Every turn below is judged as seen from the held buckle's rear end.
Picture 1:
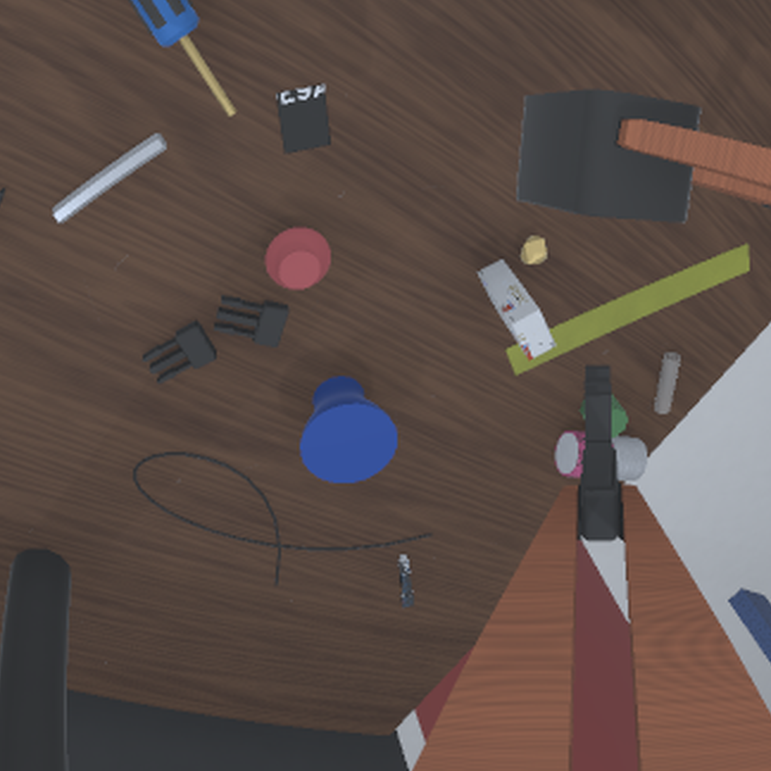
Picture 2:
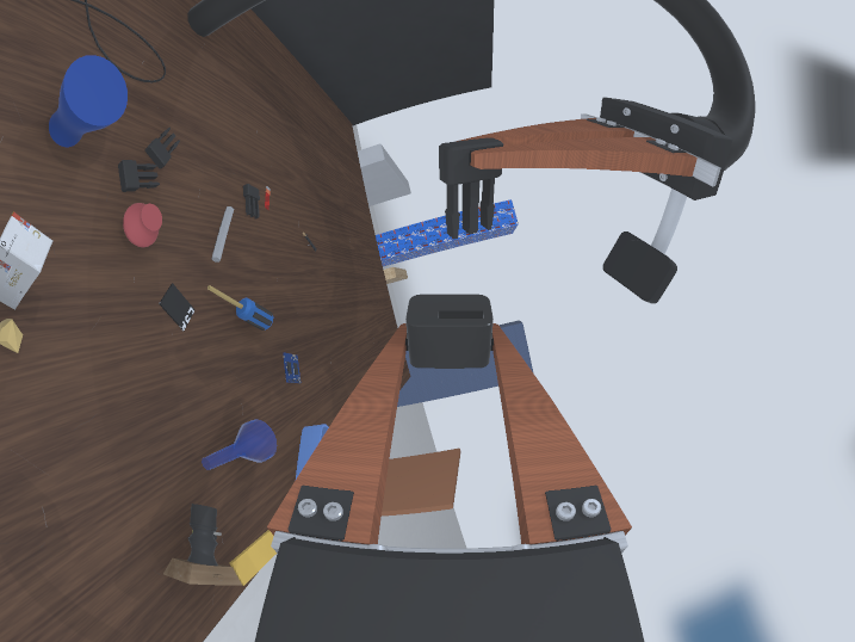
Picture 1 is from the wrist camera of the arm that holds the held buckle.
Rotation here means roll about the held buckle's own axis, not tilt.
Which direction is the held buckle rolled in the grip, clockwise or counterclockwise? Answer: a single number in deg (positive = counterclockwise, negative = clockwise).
0
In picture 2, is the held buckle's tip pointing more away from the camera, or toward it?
away
